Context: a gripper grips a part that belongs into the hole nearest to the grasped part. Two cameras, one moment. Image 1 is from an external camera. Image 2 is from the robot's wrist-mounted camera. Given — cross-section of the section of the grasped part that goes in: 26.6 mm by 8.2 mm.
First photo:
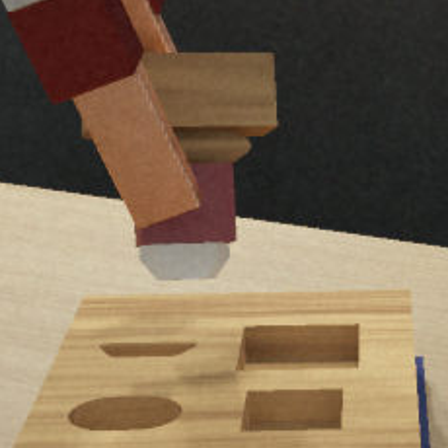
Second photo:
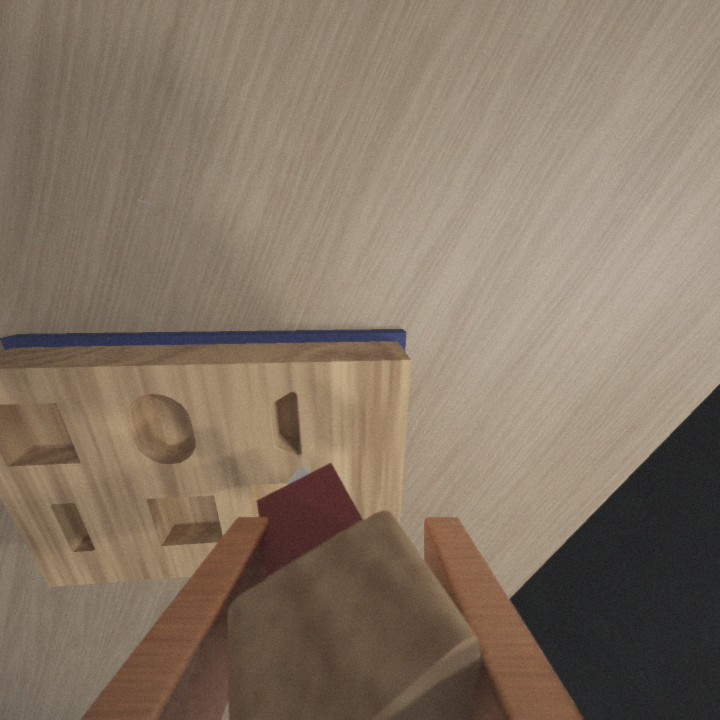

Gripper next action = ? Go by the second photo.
Swing the part's tail end 19° left and 7° away from the camera, pivoting on its leading end. Turn it 14° clockwise, as seen from its tail end. Shift the part 10.3 mm left and 10.4 mm towards the camera. Then push it straight in.
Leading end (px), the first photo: (187, 279)
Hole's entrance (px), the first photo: (146, 349)
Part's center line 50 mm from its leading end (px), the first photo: (177, 107)
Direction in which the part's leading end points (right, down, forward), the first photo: [0.04, 0.99, 0.09]
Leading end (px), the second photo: (301, 489)
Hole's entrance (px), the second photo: (285, 426)
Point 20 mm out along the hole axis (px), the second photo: (274, 461)
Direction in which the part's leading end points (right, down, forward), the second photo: [-0.42, -0.29, 0.86]
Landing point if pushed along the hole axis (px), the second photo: (306, 452)
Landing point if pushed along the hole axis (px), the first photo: (192, 339)
